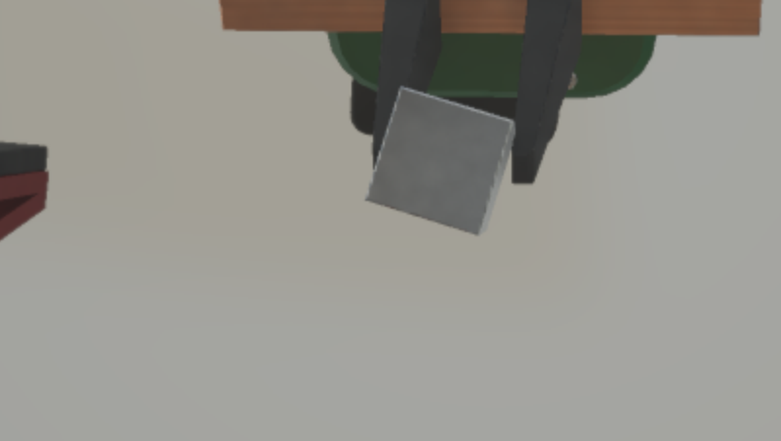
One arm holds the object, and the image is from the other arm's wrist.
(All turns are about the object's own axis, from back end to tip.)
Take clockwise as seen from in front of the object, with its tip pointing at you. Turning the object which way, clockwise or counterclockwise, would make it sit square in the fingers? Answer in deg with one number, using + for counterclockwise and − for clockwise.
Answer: 16

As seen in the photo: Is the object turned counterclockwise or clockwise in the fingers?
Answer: clockwise
